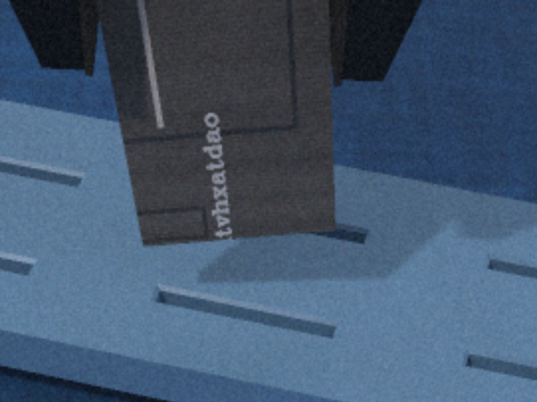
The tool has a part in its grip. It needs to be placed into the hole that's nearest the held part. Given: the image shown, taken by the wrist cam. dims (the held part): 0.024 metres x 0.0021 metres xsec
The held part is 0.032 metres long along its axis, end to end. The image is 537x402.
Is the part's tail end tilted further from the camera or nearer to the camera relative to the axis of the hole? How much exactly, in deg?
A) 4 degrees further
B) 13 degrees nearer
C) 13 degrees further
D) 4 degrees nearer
A

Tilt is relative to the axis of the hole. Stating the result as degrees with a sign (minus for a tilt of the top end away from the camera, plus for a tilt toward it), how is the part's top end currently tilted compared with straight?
-4°

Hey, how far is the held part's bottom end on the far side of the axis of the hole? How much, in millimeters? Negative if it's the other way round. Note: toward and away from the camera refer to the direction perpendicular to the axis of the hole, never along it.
0.4

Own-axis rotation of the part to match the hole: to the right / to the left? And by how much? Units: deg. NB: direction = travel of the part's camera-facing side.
16 degrees left

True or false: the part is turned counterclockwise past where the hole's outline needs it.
True

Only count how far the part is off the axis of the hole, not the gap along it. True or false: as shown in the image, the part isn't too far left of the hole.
False

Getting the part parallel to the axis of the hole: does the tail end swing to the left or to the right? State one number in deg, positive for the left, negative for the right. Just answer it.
-7

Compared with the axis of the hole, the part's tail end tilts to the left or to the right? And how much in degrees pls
7 degrees left

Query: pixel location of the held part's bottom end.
[239, 234]

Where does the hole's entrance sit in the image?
[245, 311]

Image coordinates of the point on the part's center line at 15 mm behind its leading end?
[225, 107]

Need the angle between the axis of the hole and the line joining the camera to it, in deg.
52

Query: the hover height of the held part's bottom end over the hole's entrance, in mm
10.8

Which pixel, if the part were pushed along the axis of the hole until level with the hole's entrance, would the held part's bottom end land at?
[238, 309]

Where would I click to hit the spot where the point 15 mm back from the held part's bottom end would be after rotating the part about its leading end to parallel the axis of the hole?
[240, 112]
